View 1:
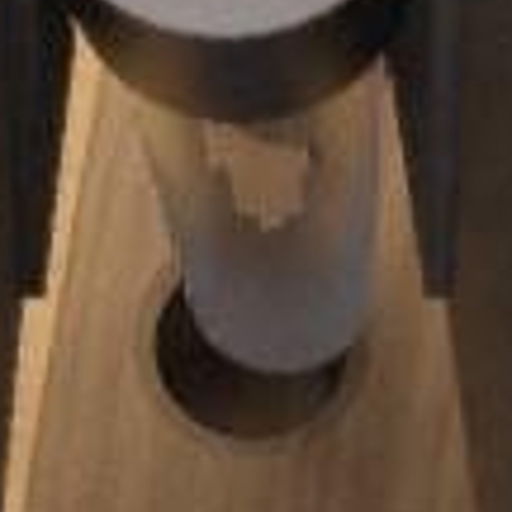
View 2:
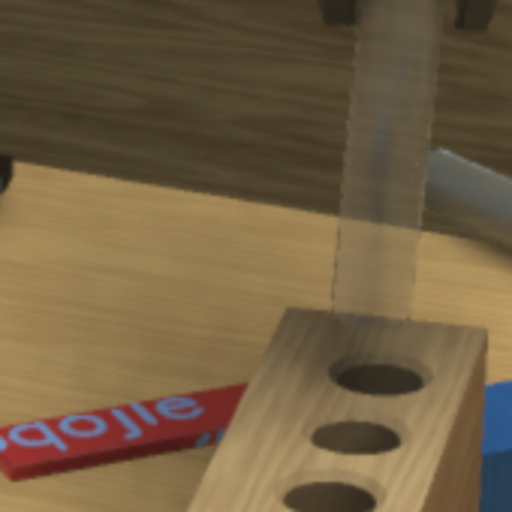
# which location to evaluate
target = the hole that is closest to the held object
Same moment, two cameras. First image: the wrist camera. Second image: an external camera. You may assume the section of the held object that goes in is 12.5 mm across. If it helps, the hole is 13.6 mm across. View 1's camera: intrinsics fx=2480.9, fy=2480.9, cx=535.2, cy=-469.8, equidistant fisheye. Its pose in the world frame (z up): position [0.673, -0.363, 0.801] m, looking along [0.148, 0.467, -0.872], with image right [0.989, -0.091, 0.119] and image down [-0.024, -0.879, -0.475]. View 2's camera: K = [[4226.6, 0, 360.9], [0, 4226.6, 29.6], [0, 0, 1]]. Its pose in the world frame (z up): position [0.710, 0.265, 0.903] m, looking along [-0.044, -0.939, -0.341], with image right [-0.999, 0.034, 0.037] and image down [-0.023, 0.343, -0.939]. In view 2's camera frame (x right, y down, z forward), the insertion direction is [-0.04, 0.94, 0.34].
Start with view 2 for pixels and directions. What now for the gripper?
Swing the held object's back end 3 deg to the left and 2 deg further from the camera, pivoting on its tip. Move the held object 1.9 mm to the right and 2.2 mm further from the camera. Then slide it straight in.
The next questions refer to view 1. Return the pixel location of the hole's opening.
[251, 342]
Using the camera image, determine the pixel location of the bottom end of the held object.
[282, 282]
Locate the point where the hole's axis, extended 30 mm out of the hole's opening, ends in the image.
[256, 256]
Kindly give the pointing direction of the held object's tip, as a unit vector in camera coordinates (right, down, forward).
[-0.07, 0.51, 0.86]
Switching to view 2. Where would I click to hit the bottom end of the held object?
[370, 314]
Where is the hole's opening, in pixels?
[380, 373]
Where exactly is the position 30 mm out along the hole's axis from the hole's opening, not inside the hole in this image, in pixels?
[388, 195]
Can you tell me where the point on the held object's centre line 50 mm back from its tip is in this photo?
[400, 15]
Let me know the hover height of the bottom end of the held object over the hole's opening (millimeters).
10.9 mm
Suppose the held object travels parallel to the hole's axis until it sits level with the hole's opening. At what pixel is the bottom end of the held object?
[368, 379]
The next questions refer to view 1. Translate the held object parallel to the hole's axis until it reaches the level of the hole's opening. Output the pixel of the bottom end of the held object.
[278, 312]
